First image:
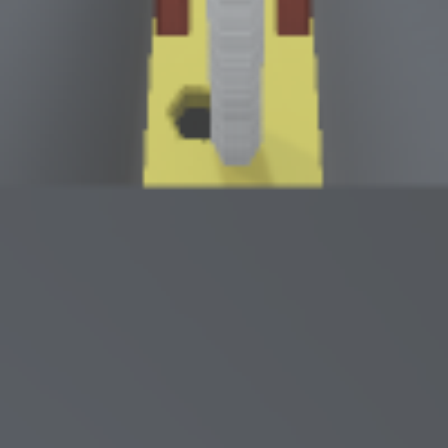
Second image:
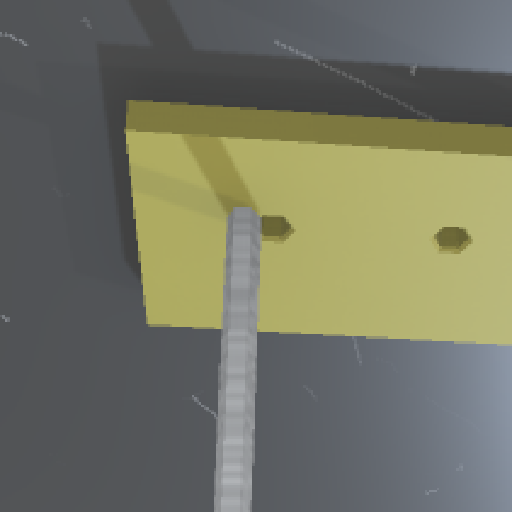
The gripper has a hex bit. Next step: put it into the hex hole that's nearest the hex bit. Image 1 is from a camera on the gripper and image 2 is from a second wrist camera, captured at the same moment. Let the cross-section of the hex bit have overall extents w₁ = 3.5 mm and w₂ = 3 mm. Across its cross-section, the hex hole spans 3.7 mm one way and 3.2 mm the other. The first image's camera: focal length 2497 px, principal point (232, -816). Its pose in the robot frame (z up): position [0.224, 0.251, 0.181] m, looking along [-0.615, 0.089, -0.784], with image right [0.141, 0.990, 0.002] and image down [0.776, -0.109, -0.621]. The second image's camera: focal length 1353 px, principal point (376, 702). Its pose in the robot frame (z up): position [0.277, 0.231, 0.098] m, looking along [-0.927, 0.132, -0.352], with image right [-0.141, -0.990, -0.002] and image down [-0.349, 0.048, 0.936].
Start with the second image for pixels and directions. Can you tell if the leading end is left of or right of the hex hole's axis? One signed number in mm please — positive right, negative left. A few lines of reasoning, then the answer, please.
Leading end at (244, 216), hex hole at (272, 228)
Gap along the axis ≈ 0.2 mm
Pushed straight in, it lands at (244, 215)
Its miss has a component of 29.0 px left
Scale that way ≈ 9.9 px/mm
Offset = 29.0 / 9.9 = 2.9 mm
=> -2.9
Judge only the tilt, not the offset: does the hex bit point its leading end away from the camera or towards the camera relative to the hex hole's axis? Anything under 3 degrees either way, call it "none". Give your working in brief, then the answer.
If it were straight, the hex bit would be seen about 50° from end-on
It's seen about 49° from end-on
Its rear end leans 50 - 49 = 1° towards the camera, so its leading end points away from the camera
=> none
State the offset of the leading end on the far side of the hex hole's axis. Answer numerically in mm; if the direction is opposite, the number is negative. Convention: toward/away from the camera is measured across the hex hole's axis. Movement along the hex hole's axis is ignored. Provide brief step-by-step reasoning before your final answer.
The second image: leading end at (244, 216), hex hole at (272, 228)
The first image: leading end at (236, 143), hex hole at (197, 114)
Let g be the gap along the axis, d the offset away from the second image's camera, and s the offset to the right in the second image
s ≈ -2.9 mm
In the second image it looks -1.0 mm out along the axis: 0.77 g + 0.64 d + 0.01 s = -1.0
In the first image it looks -2.0 mm out along the axis: 0.31 g + 0.94 d + 0.14 s = -2.0
Solving: g = 0.2 mm, d = -1.8 mm
=> -1.8
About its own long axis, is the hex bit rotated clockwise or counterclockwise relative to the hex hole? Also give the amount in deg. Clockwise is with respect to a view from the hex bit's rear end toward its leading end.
Counterclockwise, 5 degrees
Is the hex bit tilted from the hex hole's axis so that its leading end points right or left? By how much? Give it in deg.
0 degrees
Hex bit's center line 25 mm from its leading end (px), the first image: (235, 20)
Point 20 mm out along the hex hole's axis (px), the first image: (194, 10)
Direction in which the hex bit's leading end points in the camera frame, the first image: [0.00, 0.60, 0.80]
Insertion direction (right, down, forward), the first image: [0.00, 0.62, 0.78]
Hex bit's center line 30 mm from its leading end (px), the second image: (233, 475)
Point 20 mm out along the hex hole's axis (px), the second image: (266, 397)
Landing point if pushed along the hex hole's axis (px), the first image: (236, 144)
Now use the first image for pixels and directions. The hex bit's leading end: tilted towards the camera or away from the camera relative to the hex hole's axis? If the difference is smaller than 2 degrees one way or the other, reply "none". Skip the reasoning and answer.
none
